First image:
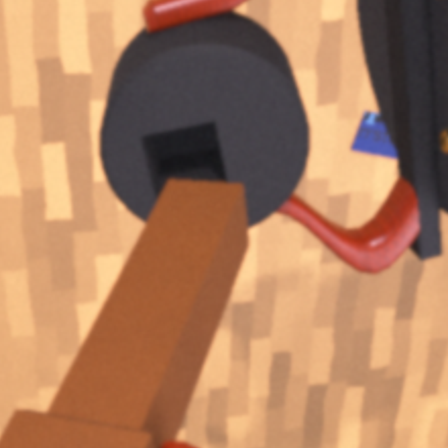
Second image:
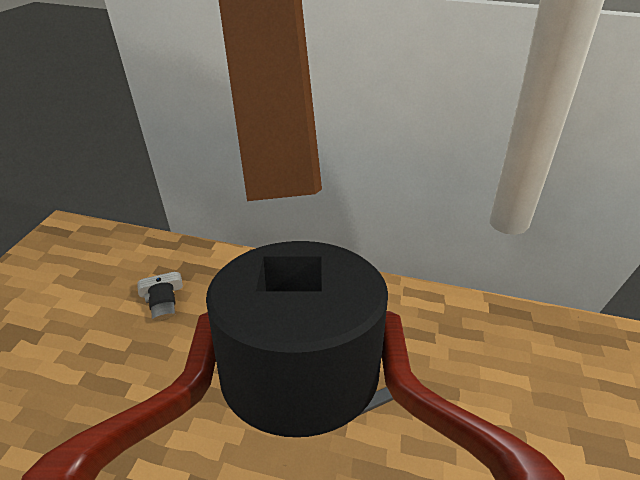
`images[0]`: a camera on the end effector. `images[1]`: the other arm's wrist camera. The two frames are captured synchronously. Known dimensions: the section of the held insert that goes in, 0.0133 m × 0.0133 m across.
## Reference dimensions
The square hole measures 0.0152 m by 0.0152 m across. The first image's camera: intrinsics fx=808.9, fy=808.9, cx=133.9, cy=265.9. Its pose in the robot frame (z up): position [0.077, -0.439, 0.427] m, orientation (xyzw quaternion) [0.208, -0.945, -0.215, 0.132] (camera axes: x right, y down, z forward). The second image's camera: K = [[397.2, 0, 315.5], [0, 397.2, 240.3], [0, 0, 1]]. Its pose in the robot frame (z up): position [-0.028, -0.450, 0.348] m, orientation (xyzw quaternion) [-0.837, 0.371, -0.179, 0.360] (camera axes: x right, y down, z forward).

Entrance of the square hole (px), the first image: [185, 163]
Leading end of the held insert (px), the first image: [209, 212]
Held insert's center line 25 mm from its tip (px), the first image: [166, 309]
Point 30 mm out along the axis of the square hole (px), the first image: [184, 239]
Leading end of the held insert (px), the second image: [287, 195]
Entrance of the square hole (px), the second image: [290, 272]
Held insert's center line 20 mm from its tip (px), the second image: [274, 94]
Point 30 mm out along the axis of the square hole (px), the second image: [286, 152]
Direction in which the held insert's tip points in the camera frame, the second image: [0.11, 0.98, 0.18]
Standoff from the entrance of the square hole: 22.4 mm
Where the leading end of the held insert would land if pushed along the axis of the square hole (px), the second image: [290, 283]
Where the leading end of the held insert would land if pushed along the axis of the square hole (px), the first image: [207, 157]
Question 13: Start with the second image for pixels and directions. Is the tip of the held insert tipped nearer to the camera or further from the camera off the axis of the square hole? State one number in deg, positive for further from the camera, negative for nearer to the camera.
-19.3
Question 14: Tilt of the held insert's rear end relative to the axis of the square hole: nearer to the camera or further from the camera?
Further
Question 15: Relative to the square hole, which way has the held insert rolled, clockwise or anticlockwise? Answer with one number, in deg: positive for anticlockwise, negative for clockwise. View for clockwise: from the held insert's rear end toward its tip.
-5.4
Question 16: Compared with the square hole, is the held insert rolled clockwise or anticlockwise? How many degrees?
5.4° clockwise
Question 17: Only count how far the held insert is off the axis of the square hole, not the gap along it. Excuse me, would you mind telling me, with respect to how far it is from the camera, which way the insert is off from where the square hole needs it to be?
Too near the camera
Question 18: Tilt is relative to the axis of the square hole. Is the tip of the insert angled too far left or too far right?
Too far right
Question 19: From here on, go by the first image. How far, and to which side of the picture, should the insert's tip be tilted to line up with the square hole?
17.2° to the left
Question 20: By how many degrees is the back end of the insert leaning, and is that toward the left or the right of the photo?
17.2°, toward the left.
